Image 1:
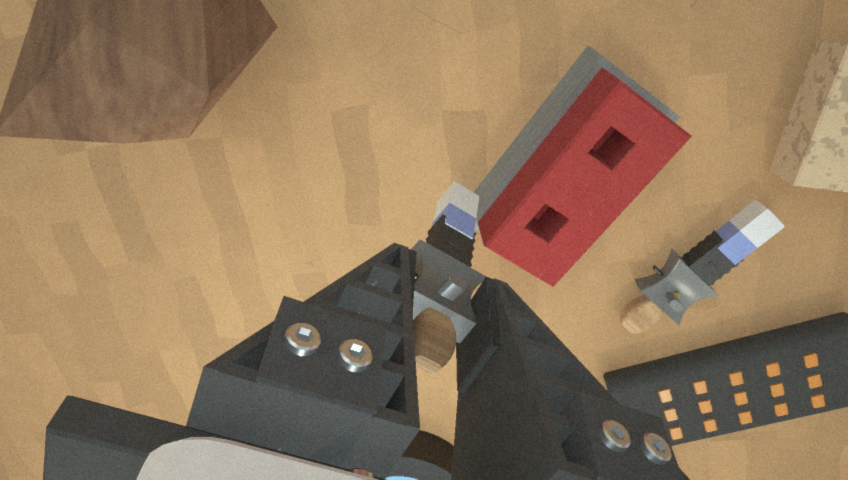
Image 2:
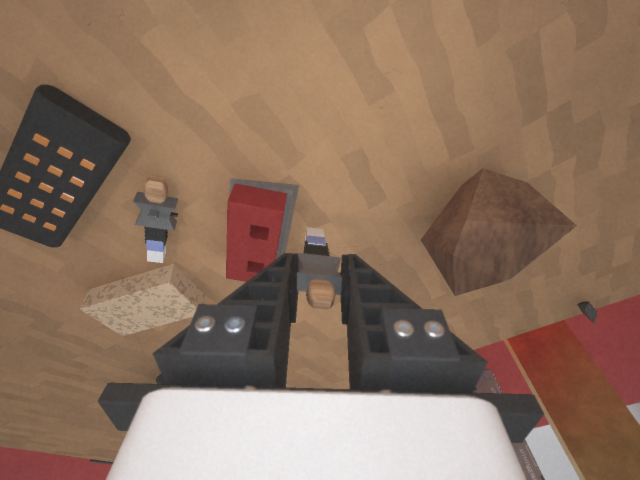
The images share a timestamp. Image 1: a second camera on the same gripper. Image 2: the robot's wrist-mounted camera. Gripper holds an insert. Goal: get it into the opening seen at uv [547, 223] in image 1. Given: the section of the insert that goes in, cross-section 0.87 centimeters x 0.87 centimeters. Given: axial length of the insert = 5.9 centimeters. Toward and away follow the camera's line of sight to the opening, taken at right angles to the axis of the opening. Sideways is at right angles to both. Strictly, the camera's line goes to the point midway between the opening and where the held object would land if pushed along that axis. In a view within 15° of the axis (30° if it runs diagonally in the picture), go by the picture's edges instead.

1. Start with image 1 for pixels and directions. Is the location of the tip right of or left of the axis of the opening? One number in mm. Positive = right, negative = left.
-21.4

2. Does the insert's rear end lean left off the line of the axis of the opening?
yes

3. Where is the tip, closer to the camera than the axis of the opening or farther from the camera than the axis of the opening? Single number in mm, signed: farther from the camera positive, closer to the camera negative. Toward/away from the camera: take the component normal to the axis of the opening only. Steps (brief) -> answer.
Image 1: tip at [458, 197], opening at [547, 223]
Image 2: tip at [313, 235], opening at [259, 233]
Let g be the gap along the axis, d the offset away from image 1's camera, and s the offset to the right in image 1
s ≈ -21.4 mm
In image 1 it looks -18.1 mm out along the axis: 0.52 g + 0.85 d + 0.1 s = -18.1
In image 2 it looks -5.9 mm out along the axis: 0.7 g - 0.33 d + 0.64 s = -5.9
Solving: g = 1.8 mm, d = -19.9 mm
So: -19.9

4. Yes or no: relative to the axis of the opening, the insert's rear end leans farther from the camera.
yes
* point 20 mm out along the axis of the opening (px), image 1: [564, 257]
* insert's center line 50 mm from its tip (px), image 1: [432, 333]
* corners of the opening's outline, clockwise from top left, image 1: [545, 203], [569, 219], [549, 242], [525, 227]
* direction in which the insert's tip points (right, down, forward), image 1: [0.16, -0.67, 0.73]
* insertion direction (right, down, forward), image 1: [-0.05, -0.49, 0.87]
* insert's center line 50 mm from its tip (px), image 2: [320, 291]
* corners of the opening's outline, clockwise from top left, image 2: [250, 225], [268, 228], [267, 241], [249, 237]
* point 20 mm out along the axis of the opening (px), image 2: [252, 260]
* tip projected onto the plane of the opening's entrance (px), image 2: [313, 233]
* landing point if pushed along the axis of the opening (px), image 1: [458, 195]

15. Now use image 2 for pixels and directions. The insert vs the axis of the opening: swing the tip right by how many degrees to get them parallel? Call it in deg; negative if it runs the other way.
3

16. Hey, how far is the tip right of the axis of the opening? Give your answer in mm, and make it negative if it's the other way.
28.4

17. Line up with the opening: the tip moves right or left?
left
